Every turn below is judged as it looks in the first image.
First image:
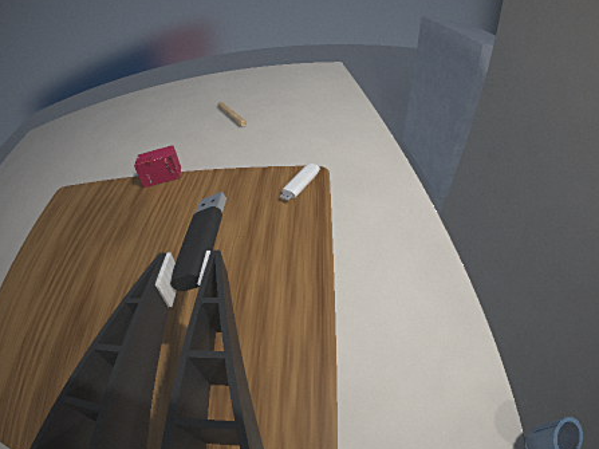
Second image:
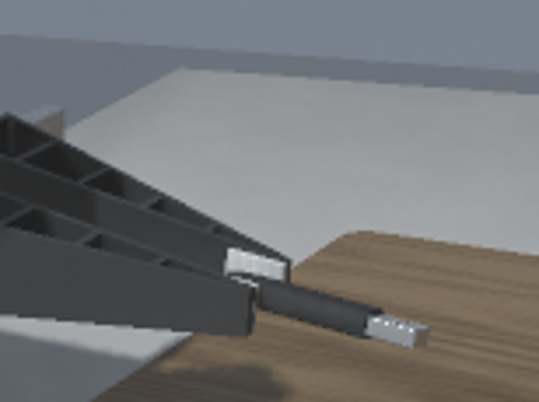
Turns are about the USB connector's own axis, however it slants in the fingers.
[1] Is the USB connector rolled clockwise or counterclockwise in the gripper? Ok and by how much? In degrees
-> counterclockwise, 19°
